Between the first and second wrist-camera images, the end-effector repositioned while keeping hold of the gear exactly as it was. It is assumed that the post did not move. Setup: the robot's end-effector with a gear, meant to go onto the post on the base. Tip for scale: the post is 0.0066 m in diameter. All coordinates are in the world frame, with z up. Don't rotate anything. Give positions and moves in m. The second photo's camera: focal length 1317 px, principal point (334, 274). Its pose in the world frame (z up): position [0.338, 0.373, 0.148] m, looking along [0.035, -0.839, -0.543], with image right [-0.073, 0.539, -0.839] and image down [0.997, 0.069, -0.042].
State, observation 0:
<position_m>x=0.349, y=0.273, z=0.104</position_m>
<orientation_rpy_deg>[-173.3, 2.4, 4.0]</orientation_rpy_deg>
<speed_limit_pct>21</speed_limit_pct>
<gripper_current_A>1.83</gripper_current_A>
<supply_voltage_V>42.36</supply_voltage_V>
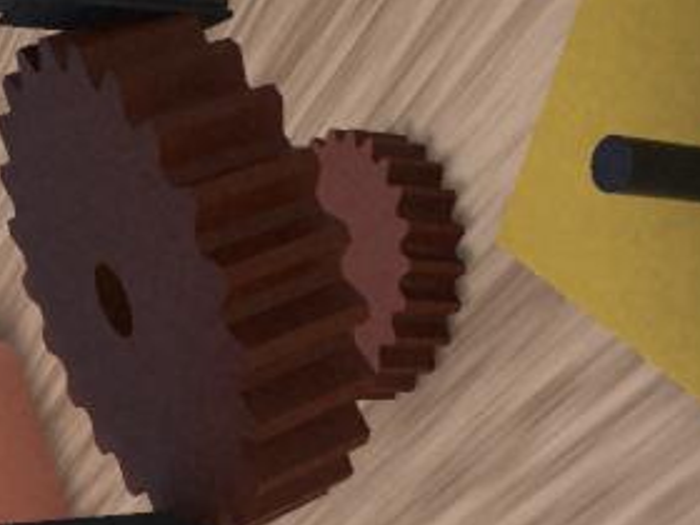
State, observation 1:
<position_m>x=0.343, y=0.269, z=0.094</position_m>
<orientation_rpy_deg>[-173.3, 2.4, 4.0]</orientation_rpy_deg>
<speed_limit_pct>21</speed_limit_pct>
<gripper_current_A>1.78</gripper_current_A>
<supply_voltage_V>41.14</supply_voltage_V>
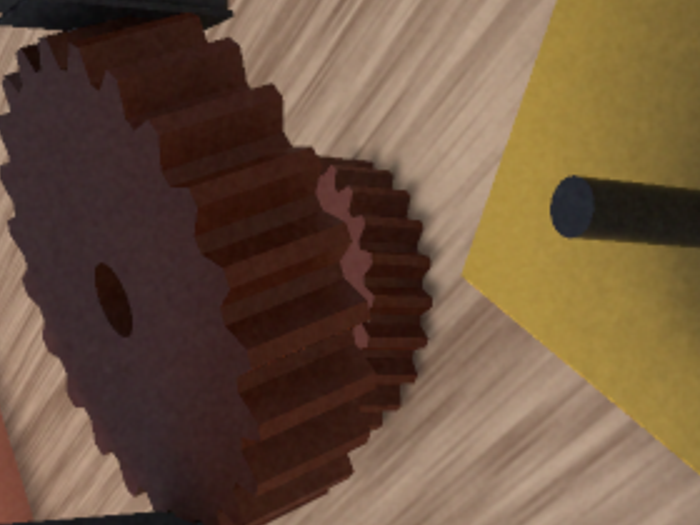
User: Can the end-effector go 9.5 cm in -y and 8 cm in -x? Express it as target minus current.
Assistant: x=-0.080, y=-0.095, z=0.000
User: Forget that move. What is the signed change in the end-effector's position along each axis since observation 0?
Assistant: x=-0.006, y=-0.004, z=-0.010
